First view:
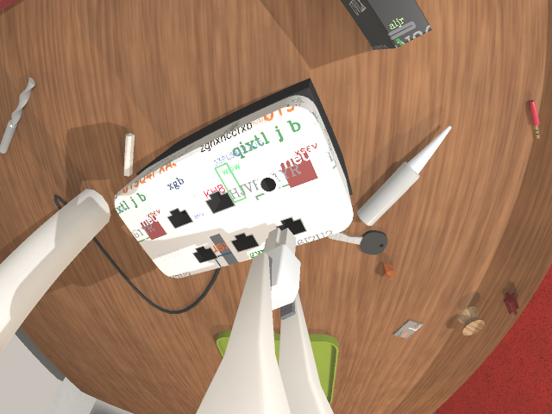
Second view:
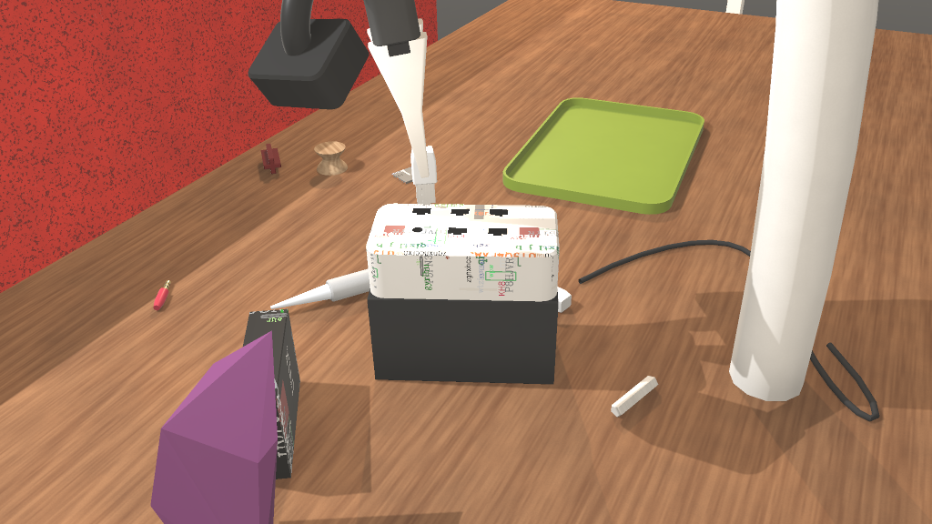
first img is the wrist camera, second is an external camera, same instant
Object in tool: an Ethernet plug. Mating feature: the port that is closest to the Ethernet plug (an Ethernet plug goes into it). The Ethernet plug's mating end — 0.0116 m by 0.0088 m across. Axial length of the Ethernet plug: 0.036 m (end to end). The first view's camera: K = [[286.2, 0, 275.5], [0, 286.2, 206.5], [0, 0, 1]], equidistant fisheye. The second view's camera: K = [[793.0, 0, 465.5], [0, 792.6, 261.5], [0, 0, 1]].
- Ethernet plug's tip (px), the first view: (281, 238)
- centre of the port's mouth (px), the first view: (291, 228)
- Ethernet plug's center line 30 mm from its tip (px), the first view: (273, 287)
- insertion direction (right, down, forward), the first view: [0.12, -0.50, 0.86]
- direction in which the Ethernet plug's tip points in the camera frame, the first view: [0.10, -0.50, 0.86]
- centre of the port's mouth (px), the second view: (421, 210)
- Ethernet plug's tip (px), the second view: (426, 201)
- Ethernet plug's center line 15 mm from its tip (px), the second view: (424, 180)
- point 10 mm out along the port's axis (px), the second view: (420, 197)
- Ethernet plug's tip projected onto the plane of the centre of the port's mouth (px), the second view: (426, 212)
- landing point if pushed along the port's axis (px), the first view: (283, 228)
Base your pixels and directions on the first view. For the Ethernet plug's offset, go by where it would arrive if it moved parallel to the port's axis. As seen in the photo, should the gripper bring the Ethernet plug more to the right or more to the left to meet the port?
It should bring it more to the right.
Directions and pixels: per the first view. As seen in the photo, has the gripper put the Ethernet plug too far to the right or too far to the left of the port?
It has put it too far to the left.
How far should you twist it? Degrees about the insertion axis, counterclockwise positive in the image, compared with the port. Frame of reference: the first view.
-10
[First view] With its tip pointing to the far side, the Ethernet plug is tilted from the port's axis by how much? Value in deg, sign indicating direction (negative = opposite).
0
